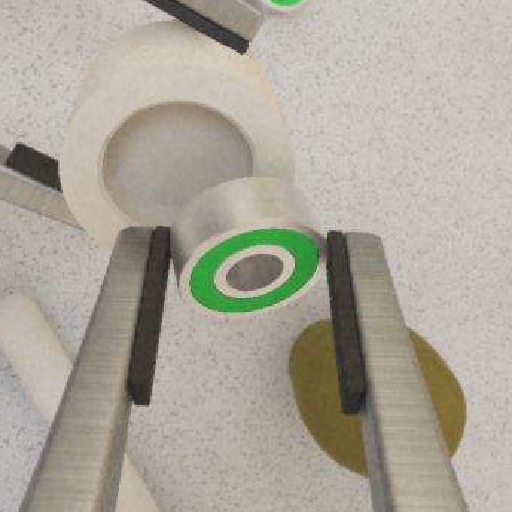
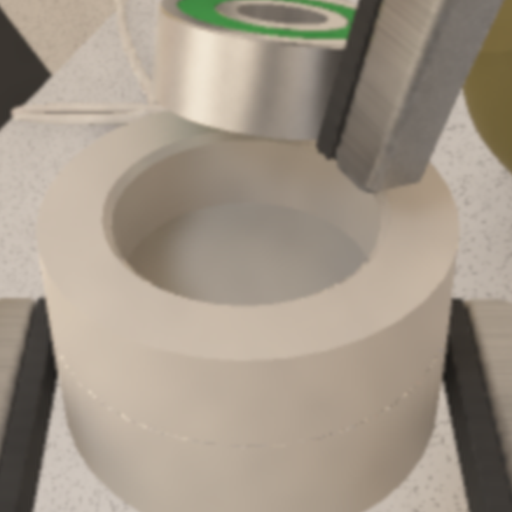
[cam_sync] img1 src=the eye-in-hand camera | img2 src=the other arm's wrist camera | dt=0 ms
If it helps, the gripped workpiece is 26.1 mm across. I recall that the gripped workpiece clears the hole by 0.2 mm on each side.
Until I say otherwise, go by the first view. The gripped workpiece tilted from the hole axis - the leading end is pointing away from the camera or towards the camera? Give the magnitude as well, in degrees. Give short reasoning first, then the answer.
Leading end at (241, 229)
10 mm back along its center line: (255, 275)
If it were straight, that would be at (246, 265)
The difference has a component of 11.9 px away from the camera
At about 4.8 px/mm, that's 11.9 / 4.8 = 2.5 mm
Its back end leans asin(2.5 / 10) = 14° that way, so its leading end points towards the camera
Answer: towards, 14 deg
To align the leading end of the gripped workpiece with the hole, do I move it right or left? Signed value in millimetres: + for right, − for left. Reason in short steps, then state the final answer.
Leading end at (241, 229), hole at (178, 173)
Gap along the axis ≈ 3.8 mm
Pushed straight in, it lands at (239, 217)
Its miss has a component of 56.5 px right
Scale that way ≈ 5.61 px/mm
Offset = 56.5 / 5.61 = 10.1 mm
Answer: -10.1
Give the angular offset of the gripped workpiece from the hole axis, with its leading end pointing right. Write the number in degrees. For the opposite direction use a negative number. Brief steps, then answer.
Leading end at (241, 229)
10 mm back along its center line: (255, 275)
If it were straight, that would be at (246, 265)
The difference has a component of 8.3 px right
At about 6.09 px/mm, that's 8.3 / 6.09 = 1.4 mm
Its back end leans asin(1.4 / 10) = 8° that way, so its leading end points left
Answer: -8
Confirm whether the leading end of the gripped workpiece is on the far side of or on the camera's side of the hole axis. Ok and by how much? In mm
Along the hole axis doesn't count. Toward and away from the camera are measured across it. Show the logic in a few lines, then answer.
The first view: leading end at (241, 229), hole at (178, 173)
The second view: leading end at (270, 99), hole at (244, 207)
Let g be the gap along the axis, d the offset away from the first view's camera, and s the offset to the right in the first view
s ≈ 10.1 mm
In the first view it looks 10.1 mm out along the axis: 0.51 g + 0.86 d - 0.07 s = 10.1
In the second view it looks 11.6 mm out along the axis: 0.79 g + 0.34 d + 0.51 s = 11.6
Solving: g = 3.7 mm, d = 10.4 mm
Answer: far side, 10.4 mm
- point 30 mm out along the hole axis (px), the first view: (180, 289)
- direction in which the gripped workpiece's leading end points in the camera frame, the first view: [-0.21, -0.64, 0.74]
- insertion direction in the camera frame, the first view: [-0.06, -0.45, 0.89]
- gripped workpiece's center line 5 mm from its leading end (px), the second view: (276, 54)
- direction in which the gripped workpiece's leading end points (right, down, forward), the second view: [-0.09, 0.95, 0.31]
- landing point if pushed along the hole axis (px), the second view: (270, 128)
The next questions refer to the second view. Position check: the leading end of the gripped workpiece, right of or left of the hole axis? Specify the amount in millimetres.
right, 2.8 mm
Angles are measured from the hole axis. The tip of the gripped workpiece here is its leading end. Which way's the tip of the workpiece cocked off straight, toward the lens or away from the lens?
Toward
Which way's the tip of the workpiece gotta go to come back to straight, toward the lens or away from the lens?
Away
